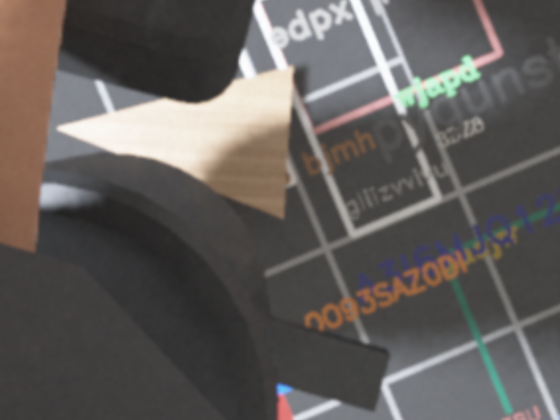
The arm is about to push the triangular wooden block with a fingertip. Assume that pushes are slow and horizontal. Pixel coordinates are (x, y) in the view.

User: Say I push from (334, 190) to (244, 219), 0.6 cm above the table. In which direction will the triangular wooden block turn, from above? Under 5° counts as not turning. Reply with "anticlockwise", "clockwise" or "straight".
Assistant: clockwise
